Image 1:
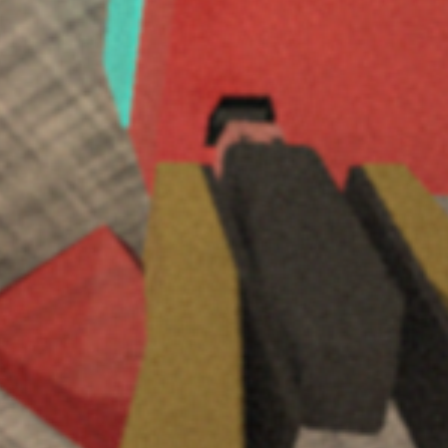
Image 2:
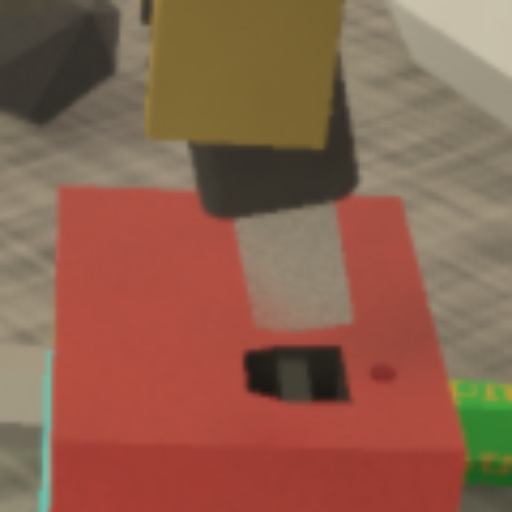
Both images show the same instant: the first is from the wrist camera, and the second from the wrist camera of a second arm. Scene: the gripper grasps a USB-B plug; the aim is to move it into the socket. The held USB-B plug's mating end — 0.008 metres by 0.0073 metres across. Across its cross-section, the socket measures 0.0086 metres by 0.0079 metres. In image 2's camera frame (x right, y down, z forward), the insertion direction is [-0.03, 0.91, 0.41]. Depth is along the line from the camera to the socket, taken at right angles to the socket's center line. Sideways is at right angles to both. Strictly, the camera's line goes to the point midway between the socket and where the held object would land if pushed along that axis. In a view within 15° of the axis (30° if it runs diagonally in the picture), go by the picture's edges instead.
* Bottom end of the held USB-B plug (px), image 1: (250, 150)
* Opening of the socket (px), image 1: (241, 120)
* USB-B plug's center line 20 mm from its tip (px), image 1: (278, 221)
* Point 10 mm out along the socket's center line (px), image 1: (264, 166)
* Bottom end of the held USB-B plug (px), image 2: (300, 298)
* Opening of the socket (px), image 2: (295, 373)
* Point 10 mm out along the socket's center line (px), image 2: (306, 258)
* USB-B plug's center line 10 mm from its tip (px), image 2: (281, 193)
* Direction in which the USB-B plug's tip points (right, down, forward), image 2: [0.20, 0.82, 0.54]
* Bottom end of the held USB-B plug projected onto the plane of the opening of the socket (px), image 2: (293, 379)
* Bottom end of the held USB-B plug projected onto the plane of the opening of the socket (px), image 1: (235, 119)
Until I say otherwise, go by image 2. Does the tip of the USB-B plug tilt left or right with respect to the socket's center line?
Right
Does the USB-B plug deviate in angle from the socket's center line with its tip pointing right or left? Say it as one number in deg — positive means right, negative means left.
12
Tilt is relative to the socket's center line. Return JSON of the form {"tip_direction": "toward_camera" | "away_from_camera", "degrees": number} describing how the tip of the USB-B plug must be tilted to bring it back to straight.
{"tip_direction": "toward_camera", "degrees": 11}
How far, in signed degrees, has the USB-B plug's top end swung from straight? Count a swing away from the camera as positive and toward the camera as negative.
-11°
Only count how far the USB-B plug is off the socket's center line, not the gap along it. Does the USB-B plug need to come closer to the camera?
No.
